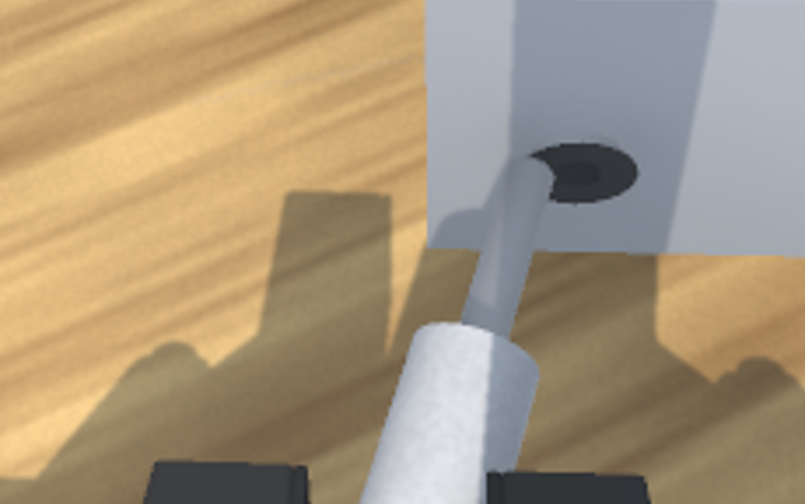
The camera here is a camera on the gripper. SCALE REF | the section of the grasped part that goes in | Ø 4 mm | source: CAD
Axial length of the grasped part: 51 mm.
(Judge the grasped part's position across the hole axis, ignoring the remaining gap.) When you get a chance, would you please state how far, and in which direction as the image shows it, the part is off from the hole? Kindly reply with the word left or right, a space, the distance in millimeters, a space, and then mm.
left 3.8 mm
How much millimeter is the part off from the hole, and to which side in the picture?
3.8 mm to the left
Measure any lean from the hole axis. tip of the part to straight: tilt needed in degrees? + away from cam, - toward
-2°
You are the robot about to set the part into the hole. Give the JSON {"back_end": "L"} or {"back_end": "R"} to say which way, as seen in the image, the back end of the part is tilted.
{"back_end": "L"}
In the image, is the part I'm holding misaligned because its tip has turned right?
Yes
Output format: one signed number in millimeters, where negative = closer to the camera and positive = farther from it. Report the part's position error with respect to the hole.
-2.4
